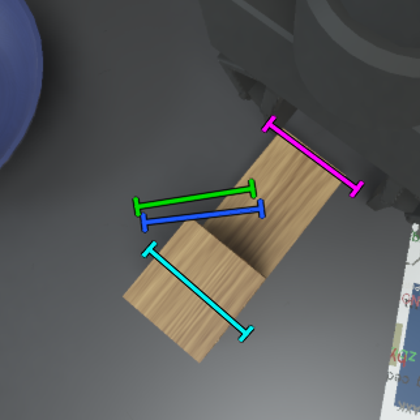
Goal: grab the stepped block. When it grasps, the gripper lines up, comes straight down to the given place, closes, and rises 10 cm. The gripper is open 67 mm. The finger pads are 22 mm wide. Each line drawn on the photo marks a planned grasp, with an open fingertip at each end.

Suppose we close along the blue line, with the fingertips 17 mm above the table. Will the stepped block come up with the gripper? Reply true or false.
false
